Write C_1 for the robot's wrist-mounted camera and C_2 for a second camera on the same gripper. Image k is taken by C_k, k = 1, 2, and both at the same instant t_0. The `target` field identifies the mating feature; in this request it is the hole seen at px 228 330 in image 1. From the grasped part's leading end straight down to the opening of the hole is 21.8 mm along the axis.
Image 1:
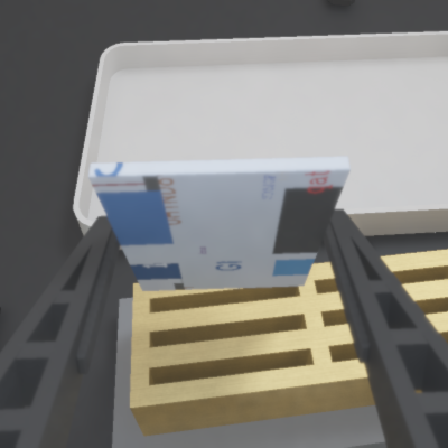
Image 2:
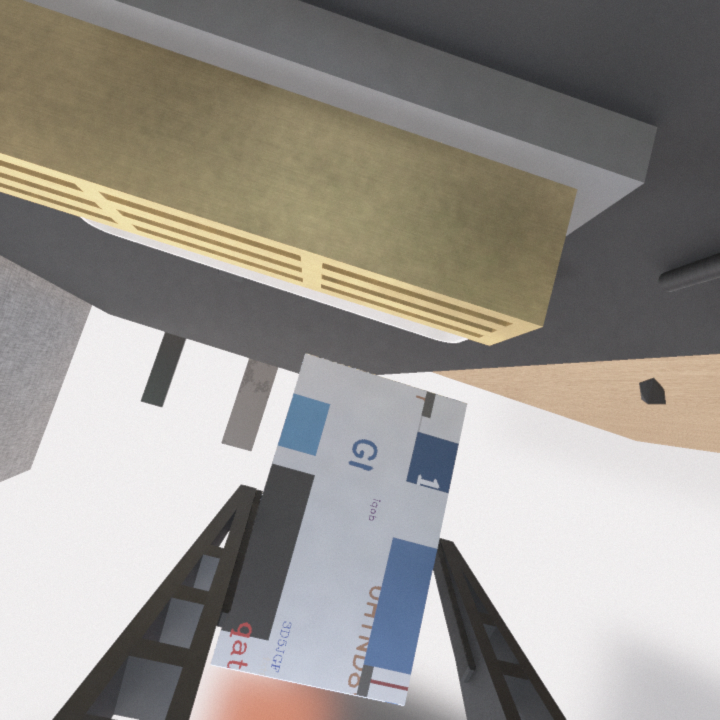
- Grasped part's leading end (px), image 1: (223, 284)
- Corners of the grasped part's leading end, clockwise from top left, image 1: (143, 281), (303, 276), (304, 286), (142, 291)
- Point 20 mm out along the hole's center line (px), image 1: (228, 306)
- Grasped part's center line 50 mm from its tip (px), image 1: (221, 224)
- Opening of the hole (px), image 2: (409, 304)
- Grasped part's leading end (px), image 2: (387, 379)
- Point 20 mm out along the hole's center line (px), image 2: (389, 371)
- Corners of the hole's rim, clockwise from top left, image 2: (321, 274), (497, 330), (491, 332), (321, 278)
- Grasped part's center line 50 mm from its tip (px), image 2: (342, 556)
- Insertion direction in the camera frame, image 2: [0.28, -0.95, 0.12]
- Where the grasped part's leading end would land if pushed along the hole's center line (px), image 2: (407, 309)
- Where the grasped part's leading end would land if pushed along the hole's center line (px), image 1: (224, 311)
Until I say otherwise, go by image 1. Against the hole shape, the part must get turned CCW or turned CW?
CCW
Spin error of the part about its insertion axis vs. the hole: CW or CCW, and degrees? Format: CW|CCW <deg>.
CW 4
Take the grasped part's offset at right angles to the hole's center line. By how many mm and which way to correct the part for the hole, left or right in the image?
1 mm right
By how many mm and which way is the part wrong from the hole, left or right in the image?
1 mm left
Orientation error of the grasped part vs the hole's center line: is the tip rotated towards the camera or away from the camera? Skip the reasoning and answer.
Away
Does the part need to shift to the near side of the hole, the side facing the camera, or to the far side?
near
